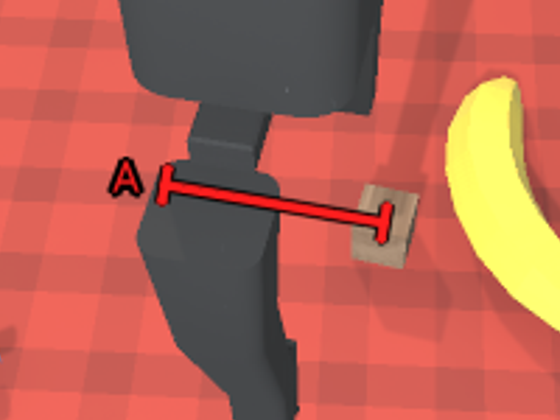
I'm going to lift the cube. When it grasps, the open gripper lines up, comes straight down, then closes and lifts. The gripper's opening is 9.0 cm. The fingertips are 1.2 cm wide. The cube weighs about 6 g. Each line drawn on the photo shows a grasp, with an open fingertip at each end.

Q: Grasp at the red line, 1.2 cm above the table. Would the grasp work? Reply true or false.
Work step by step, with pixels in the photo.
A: Open fingertips: (164, 184) and (384, 222)
Way in: a finger hits the cube at (388, 197).
Answer: false
